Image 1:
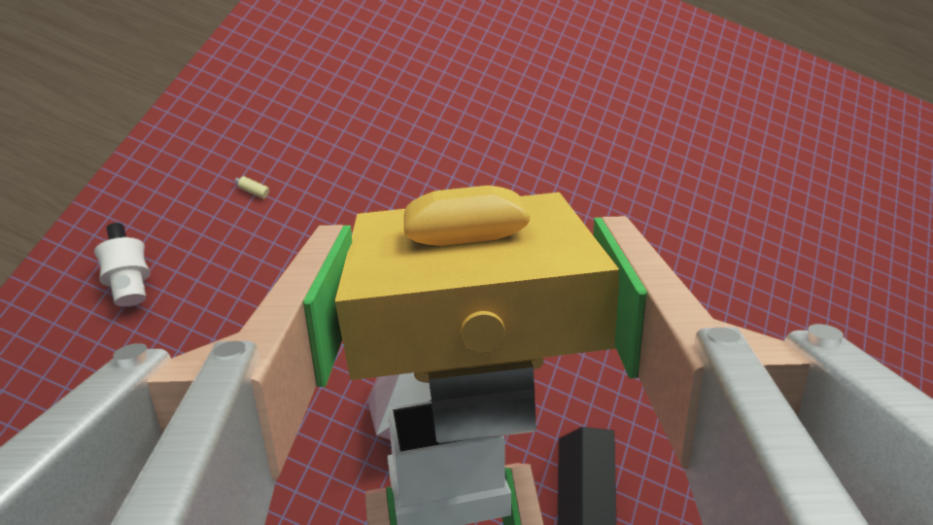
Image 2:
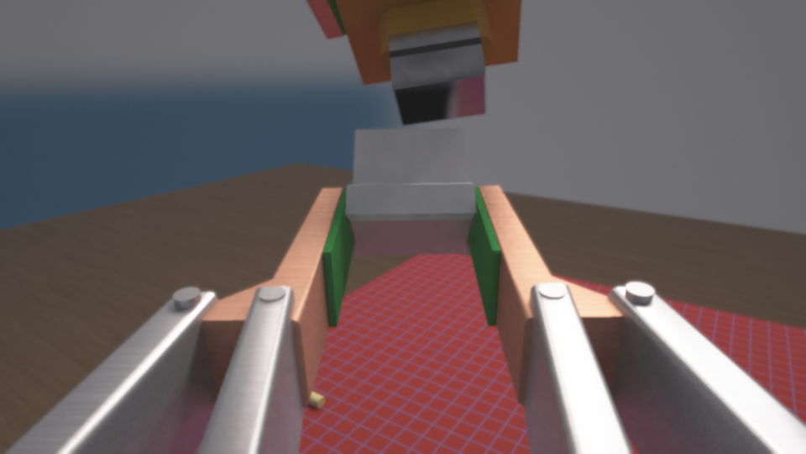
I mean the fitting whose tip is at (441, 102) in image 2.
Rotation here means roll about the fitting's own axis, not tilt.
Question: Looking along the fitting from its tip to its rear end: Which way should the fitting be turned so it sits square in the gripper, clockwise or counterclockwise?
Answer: counterclockwise
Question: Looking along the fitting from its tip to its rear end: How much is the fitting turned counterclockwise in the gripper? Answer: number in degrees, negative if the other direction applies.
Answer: -5
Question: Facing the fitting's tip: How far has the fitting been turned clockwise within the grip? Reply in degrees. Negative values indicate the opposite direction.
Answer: 5
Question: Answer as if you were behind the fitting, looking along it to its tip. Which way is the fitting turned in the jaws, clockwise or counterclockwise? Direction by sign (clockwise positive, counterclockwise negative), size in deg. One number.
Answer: -5
